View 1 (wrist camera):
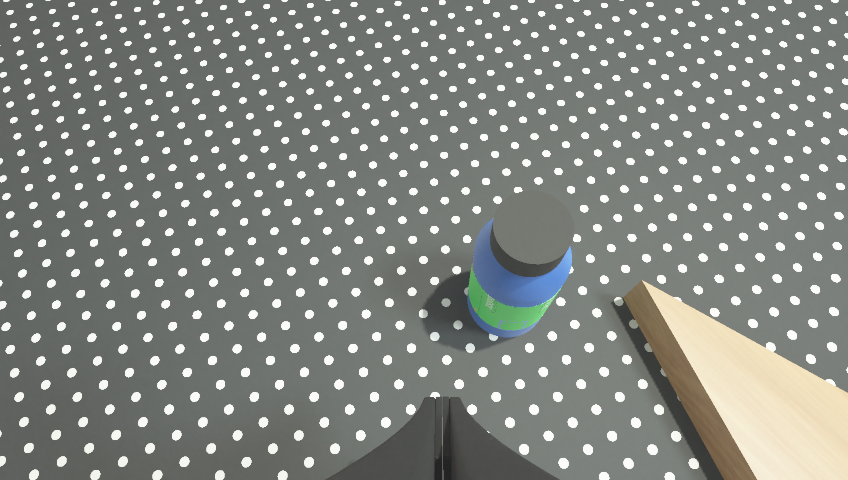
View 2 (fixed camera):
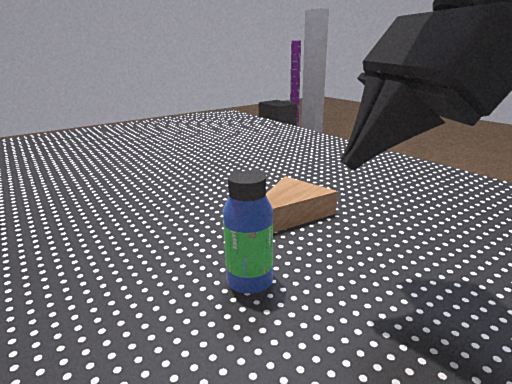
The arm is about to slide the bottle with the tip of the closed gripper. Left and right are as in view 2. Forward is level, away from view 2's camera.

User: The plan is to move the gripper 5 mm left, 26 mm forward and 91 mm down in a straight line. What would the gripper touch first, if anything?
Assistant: Nothing
